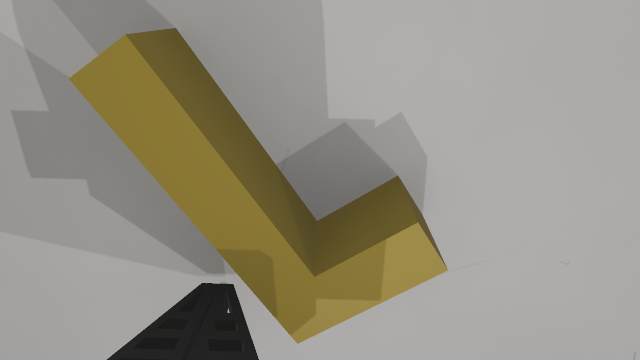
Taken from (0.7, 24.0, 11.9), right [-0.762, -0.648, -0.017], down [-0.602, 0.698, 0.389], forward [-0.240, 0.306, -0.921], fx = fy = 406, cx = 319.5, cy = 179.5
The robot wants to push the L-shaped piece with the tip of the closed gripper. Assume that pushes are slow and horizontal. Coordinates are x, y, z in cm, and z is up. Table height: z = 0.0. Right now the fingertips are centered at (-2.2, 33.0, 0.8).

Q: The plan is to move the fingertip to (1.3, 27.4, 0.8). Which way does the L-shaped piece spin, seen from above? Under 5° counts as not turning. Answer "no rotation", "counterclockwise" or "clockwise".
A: clockwise

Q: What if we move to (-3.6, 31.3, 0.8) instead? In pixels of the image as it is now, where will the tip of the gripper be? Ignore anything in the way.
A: (280, 283)

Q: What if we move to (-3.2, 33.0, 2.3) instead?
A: (232, 340)
